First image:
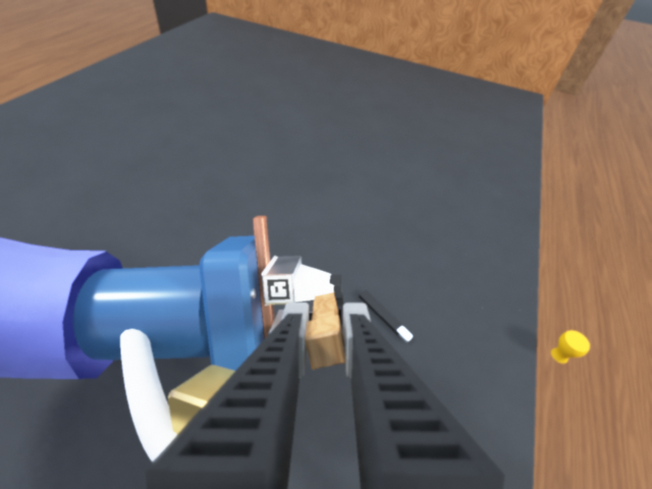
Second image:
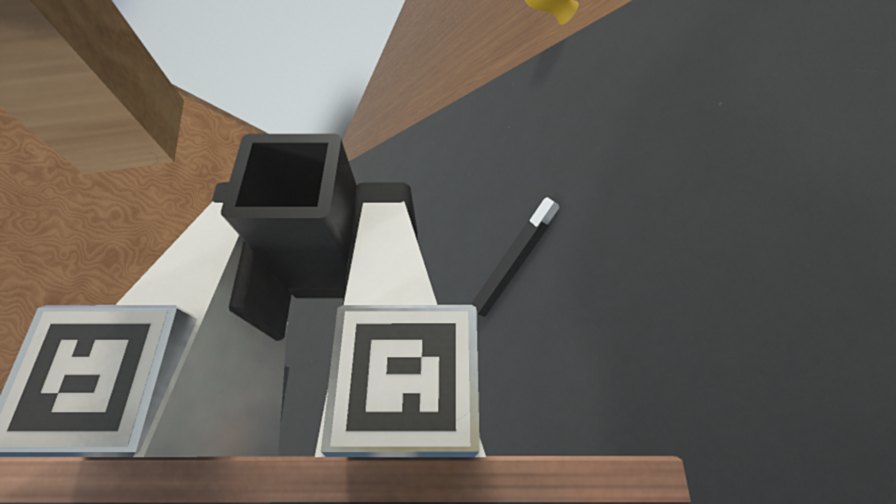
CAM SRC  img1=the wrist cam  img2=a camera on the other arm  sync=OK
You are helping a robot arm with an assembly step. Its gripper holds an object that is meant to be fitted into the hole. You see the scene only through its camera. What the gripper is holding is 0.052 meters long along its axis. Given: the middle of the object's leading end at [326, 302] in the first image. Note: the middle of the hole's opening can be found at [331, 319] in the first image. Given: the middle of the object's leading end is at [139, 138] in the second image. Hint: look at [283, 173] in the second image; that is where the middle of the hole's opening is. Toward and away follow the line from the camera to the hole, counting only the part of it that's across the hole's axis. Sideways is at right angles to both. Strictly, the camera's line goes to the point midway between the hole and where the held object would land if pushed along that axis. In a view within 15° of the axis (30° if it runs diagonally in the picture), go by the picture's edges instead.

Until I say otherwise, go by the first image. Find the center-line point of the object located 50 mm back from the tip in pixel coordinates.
[325, 349]
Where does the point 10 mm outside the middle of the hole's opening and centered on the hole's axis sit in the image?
[331, 327]
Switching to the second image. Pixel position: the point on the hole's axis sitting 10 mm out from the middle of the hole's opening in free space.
[255, 122]
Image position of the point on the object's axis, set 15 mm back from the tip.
[31, 23]
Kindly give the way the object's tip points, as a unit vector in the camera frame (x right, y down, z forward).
[0.00, 0.46, 0.89]
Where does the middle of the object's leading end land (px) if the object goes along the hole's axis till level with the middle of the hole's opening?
[182, 185]
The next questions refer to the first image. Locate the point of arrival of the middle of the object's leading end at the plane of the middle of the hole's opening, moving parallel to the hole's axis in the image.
[326, 296]
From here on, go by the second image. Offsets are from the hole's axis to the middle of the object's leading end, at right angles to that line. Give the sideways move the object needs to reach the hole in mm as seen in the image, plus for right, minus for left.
+11.8 mm
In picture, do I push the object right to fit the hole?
Yes
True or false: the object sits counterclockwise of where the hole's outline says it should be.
True.
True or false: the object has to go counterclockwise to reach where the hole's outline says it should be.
False.
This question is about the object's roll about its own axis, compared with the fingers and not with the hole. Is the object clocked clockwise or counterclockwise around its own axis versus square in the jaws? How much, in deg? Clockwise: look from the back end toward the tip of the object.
Counterclockwise, 13°
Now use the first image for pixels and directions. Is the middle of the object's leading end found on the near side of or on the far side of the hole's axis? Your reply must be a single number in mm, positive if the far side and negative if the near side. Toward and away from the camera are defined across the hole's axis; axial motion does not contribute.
-13.6
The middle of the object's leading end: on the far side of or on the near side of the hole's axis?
Near side
